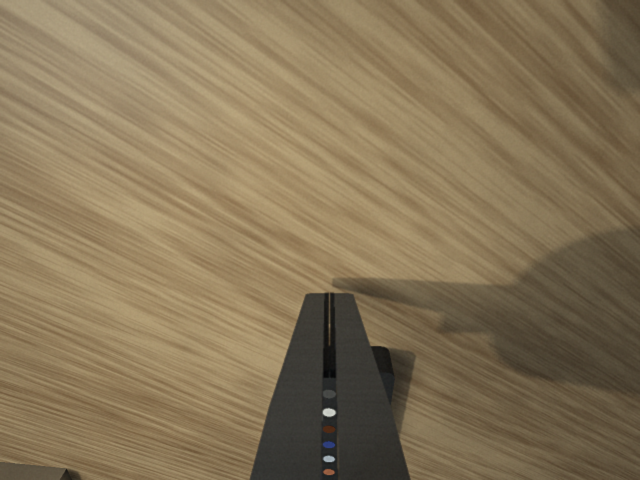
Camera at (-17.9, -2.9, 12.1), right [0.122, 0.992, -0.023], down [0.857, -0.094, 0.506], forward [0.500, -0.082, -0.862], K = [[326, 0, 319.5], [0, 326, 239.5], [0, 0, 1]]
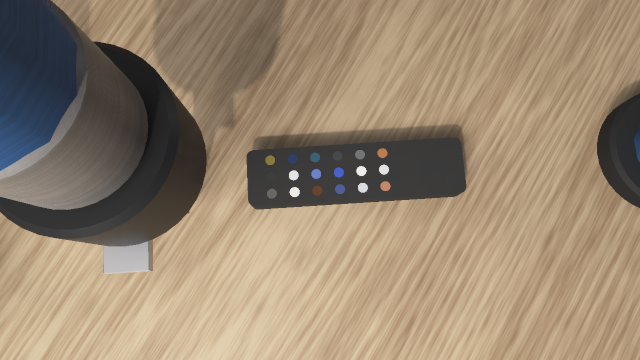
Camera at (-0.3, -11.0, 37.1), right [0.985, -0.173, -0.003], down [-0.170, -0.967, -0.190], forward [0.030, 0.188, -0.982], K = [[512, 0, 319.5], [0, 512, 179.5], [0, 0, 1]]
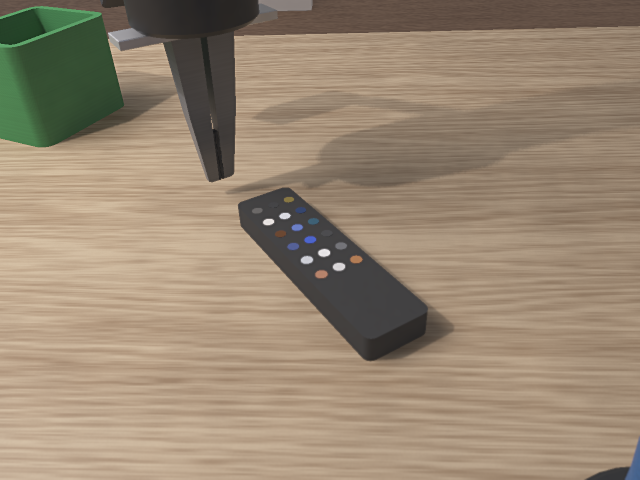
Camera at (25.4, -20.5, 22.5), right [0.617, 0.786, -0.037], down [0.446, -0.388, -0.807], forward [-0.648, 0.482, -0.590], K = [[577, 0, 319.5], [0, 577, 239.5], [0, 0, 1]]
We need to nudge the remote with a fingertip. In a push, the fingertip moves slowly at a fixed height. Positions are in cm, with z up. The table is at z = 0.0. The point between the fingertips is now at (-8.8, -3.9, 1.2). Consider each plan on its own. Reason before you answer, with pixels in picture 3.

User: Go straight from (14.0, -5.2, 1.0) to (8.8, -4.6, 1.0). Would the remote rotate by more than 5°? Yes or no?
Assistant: Center of mass: (321, 260)
Path: (440, 371) to (375, 309)
The line of the push goes through the center of mass.
That leaves almost no lever to turn it.
Answer: No

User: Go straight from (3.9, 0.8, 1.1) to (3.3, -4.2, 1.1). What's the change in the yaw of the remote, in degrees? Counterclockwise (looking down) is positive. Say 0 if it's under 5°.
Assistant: Center of mass: (321, 260)
Path: (385, 230) to (318, 258)
The line of the push goes through the center of mass.
That leaves almost no lever to turn it.
Answer: 0
